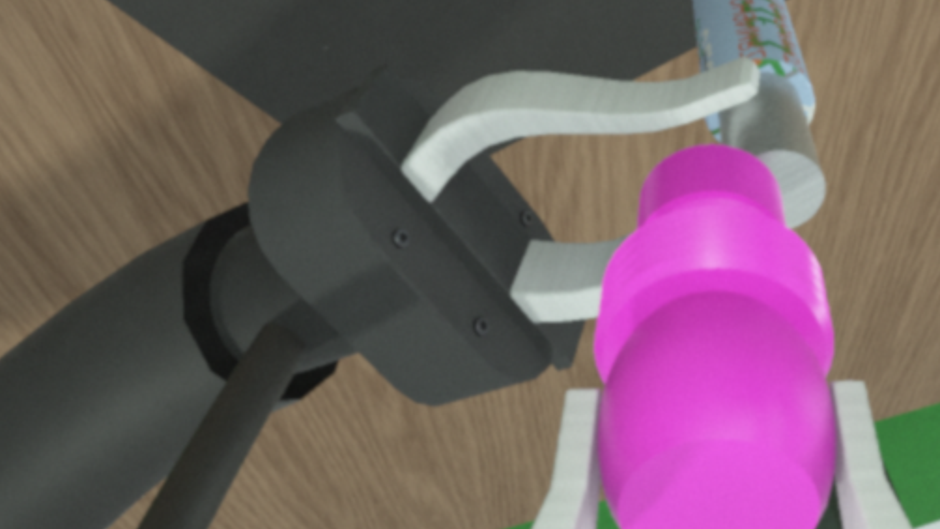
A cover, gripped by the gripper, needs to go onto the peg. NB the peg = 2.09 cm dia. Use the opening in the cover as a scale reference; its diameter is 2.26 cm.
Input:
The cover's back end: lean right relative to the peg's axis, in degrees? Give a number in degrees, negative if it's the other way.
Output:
-2
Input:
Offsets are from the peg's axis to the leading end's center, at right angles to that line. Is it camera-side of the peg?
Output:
Yes.
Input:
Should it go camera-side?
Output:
No.
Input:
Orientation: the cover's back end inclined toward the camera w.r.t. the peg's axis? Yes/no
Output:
Yes
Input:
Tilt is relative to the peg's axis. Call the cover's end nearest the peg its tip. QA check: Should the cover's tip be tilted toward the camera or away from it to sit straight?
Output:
The tip should be tilted 2° toward the camera.
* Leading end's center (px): [710, 204]
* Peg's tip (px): [776, 191]
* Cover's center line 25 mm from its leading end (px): [712, 288]
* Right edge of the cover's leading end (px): [781, 195]
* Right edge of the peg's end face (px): [825, 184]
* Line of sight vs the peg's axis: 37 deg
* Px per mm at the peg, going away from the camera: 3.8
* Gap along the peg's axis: 10.2 mm
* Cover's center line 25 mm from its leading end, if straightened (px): [718, 291]
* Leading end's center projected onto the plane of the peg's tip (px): [707, 175]
